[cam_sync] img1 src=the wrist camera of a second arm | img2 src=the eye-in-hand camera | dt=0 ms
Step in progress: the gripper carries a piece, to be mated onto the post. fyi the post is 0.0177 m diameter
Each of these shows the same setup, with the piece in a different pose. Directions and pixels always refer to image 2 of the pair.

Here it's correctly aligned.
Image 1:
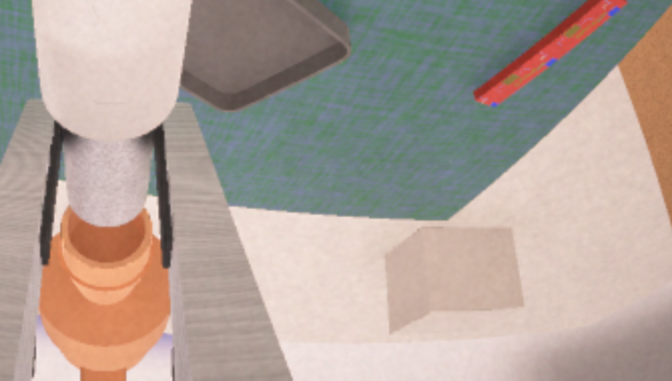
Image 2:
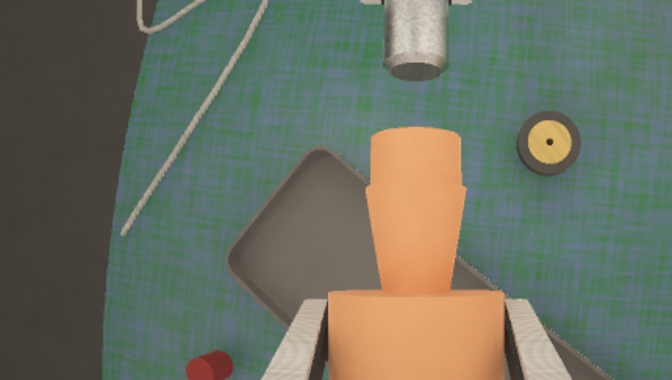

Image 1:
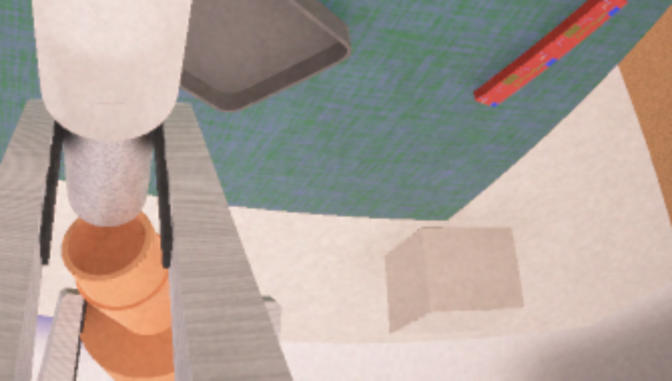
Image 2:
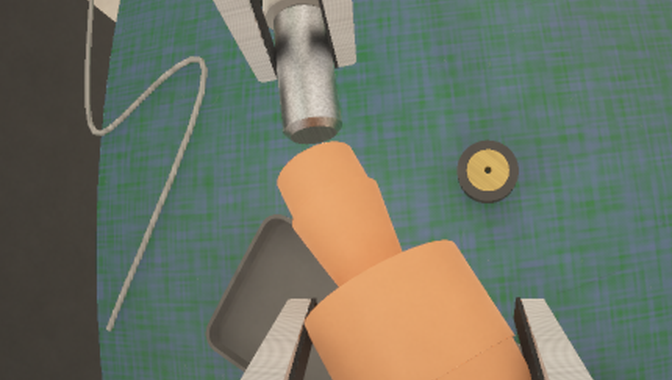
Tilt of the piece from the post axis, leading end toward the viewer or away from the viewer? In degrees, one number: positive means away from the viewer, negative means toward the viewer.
+12
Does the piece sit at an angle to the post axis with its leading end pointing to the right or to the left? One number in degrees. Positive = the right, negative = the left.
-18
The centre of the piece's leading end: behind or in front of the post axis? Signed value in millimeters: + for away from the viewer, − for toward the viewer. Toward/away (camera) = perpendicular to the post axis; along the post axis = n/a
-6.0

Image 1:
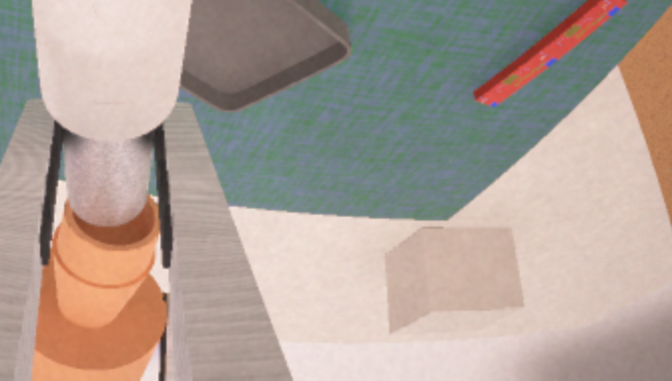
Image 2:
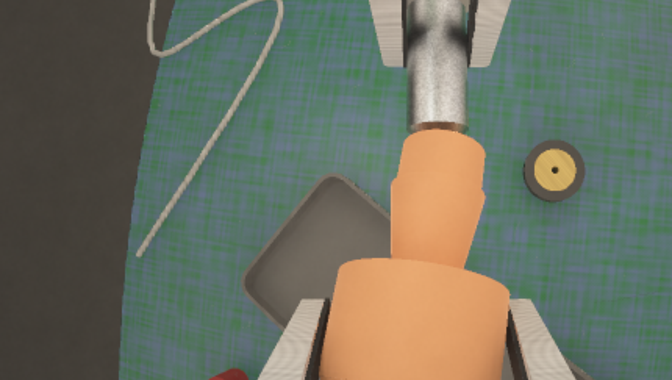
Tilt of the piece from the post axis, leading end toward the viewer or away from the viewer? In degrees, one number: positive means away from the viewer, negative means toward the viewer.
+16
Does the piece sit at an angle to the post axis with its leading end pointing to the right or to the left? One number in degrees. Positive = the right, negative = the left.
+8
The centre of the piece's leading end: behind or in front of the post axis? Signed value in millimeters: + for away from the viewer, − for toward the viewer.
-2.2

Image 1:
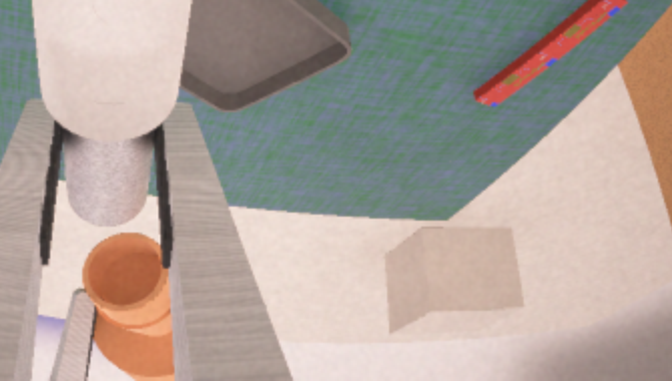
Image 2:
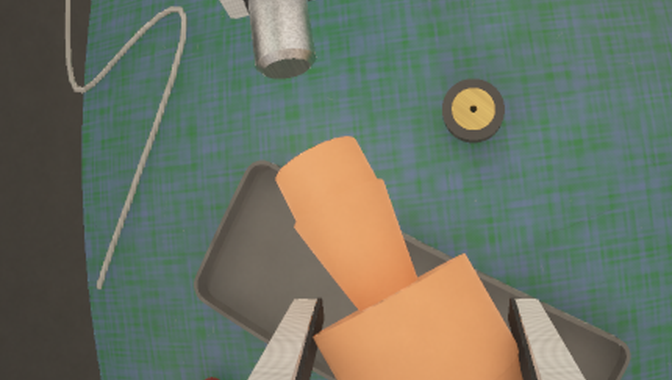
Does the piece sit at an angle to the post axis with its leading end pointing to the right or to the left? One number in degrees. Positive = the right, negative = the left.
-16
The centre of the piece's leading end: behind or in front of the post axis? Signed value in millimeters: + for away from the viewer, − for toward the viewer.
-7.9

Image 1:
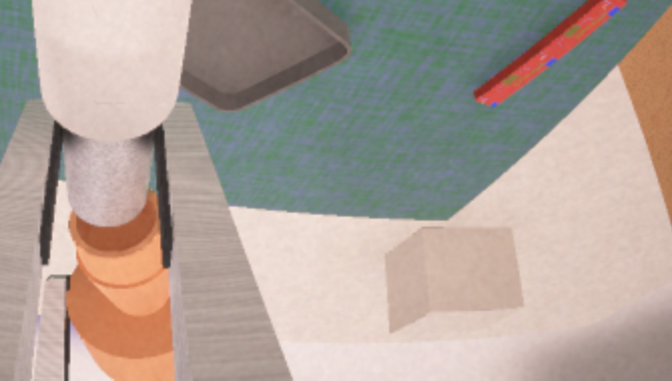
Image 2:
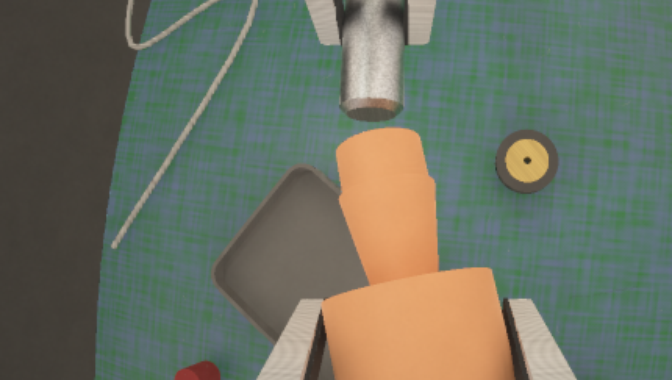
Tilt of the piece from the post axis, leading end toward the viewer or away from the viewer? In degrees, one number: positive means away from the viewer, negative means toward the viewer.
+9
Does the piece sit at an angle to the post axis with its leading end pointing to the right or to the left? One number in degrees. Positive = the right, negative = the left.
-11
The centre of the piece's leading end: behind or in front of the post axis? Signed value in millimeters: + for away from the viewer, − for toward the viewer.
-1.5
